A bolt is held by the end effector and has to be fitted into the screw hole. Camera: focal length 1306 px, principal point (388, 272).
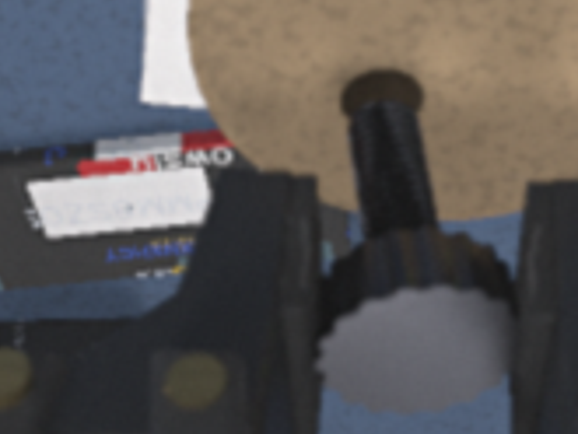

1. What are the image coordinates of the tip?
(382, 125)

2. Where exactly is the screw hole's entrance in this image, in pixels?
(382, 99)

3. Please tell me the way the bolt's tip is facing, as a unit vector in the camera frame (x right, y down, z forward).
[-0.12, -0.76, 0.64]

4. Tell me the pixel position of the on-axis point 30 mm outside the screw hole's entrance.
(409, 333)

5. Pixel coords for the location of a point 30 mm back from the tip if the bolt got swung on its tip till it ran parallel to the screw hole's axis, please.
(410, 360)

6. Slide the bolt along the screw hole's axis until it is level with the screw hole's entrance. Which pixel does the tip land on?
(381, 117)

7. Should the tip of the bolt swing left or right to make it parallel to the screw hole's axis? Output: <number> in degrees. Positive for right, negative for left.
2

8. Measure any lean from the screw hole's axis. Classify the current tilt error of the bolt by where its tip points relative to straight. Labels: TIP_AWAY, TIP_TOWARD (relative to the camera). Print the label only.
TIP_AWAY

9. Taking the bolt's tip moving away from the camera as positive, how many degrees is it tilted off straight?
2°

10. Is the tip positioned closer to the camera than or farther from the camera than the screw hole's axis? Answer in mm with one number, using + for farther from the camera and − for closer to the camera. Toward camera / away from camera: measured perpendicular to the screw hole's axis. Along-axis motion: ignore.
2.6

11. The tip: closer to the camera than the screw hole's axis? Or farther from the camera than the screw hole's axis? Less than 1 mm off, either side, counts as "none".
Farther
